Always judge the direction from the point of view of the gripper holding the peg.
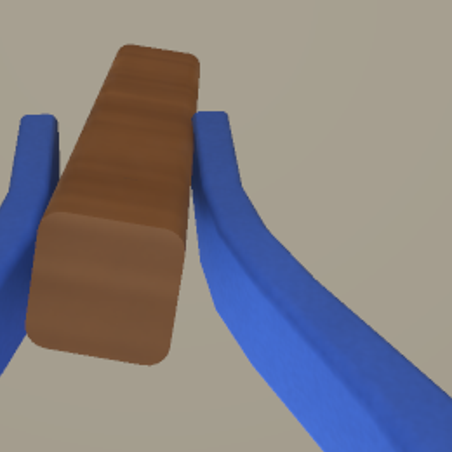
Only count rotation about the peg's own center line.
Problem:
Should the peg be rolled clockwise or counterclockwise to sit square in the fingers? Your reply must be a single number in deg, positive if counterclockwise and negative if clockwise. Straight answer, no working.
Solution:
+9
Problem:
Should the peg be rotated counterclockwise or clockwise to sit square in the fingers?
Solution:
Counterclockwise
